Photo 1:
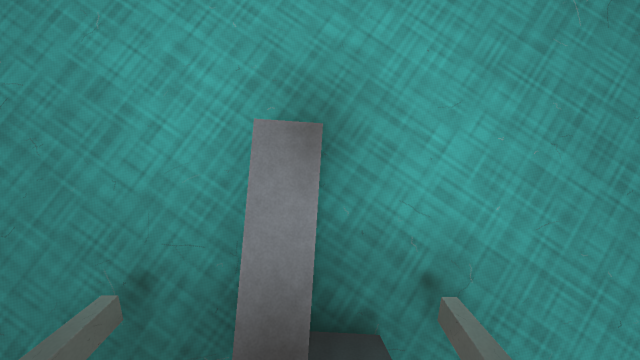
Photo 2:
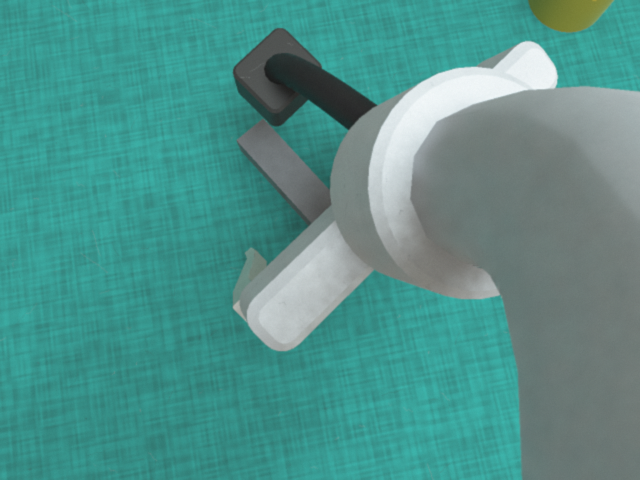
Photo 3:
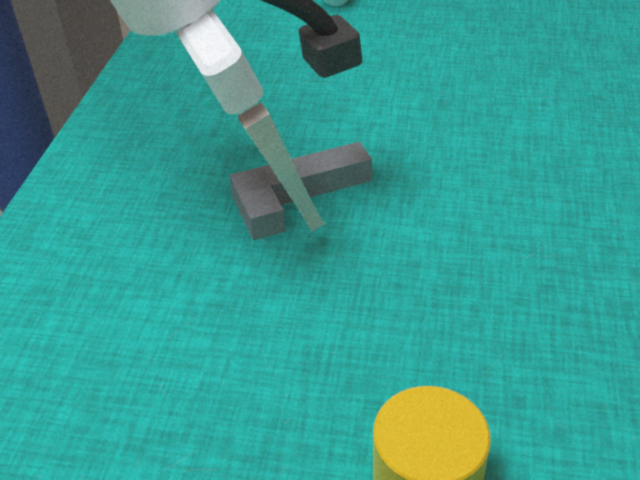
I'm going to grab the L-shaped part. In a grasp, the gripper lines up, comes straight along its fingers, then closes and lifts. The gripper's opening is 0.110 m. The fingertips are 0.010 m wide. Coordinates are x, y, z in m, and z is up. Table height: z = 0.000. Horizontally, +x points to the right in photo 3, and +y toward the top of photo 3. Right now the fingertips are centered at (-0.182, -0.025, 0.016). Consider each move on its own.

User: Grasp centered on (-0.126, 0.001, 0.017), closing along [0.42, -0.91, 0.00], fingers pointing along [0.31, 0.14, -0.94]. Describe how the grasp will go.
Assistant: It's held firmly, and lifts cleanly.

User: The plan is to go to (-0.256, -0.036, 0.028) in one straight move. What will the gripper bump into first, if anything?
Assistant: Nothing

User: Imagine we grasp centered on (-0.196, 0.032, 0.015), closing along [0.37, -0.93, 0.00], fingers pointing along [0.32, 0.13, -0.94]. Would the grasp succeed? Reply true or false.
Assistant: false

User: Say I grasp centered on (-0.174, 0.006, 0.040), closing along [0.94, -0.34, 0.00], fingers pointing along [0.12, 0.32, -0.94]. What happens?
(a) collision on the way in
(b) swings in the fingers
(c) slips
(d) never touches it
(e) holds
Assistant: d

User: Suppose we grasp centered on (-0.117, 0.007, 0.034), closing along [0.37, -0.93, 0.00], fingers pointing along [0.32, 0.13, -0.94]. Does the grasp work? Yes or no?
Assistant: No

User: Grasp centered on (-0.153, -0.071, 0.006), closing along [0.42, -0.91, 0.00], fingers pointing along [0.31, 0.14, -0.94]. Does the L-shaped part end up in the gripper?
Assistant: No
